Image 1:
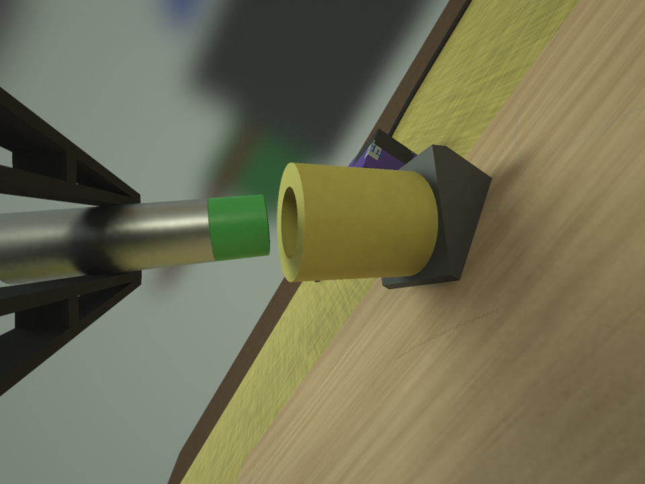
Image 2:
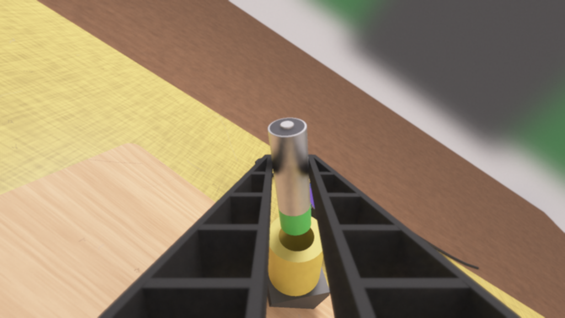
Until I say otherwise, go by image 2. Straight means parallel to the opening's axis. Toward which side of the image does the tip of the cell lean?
Right
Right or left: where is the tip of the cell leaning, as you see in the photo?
right
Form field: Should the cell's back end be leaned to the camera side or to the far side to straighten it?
The back end should be leaned 5° to the camera side.
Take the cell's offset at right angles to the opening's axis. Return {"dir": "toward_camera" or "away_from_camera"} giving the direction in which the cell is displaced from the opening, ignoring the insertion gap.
{"dir": "away_from_camera"}
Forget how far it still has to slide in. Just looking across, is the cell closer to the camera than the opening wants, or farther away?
farther away
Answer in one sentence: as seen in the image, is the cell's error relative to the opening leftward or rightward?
Its error is leftward.
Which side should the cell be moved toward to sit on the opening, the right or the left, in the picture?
right
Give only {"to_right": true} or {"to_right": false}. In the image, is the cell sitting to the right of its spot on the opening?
{"to_right": false}
